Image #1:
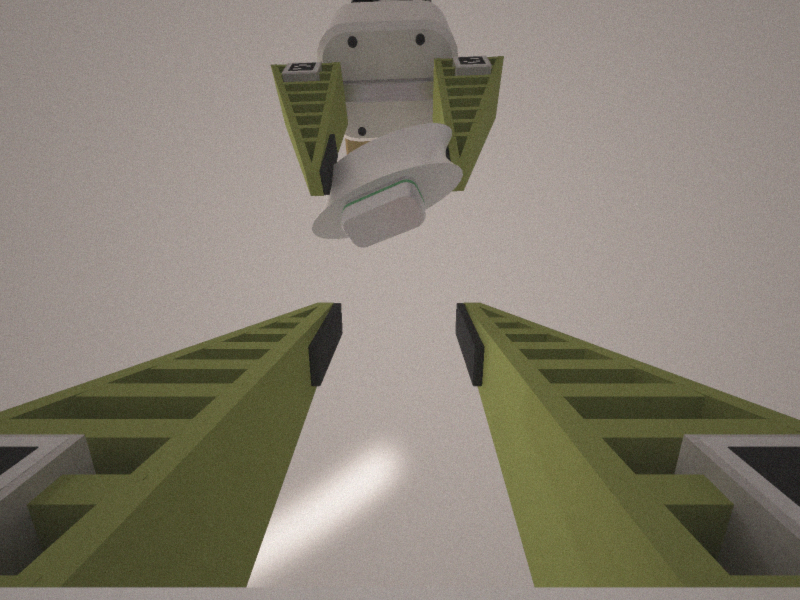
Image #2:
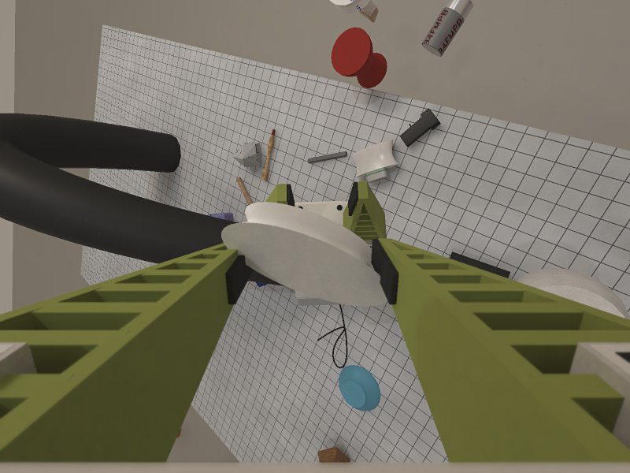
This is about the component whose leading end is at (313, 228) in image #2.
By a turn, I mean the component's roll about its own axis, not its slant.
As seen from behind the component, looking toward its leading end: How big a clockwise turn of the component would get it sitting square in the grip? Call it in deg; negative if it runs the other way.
-23
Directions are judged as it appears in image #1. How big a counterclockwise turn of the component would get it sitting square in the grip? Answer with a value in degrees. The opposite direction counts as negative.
-23
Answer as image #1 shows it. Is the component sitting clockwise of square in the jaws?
No
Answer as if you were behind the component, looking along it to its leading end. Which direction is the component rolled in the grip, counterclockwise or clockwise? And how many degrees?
Clockwise, 23°
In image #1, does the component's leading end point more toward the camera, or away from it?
Toward
